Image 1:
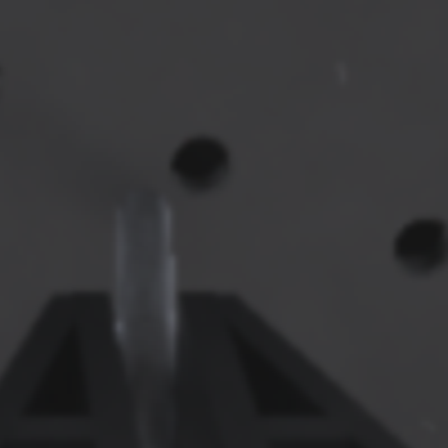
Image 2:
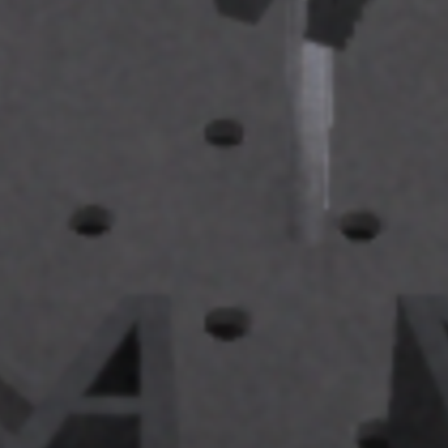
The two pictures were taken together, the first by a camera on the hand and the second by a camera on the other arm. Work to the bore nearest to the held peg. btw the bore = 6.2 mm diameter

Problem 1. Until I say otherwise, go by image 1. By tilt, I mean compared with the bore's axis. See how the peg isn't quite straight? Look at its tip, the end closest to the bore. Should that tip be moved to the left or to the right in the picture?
Left
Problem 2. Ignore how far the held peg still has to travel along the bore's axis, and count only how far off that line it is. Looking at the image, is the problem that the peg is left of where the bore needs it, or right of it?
It's left of it.
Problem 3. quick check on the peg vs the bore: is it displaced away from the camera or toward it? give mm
away from the camera, 3.4 mm
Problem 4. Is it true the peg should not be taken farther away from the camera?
Yes
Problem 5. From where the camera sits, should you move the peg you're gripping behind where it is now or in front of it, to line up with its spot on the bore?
In front
